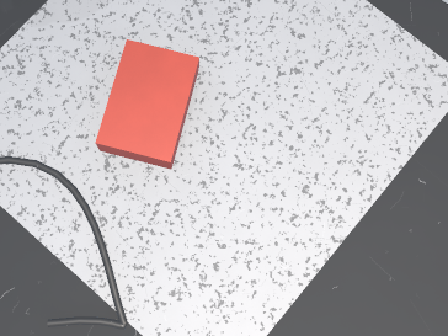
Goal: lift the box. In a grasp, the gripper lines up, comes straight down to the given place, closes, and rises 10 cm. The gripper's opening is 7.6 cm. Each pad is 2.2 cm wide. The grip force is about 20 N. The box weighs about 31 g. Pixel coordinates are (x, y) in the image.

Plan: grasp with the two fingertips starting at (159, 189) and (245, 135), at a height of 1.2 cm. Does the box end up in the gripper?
No
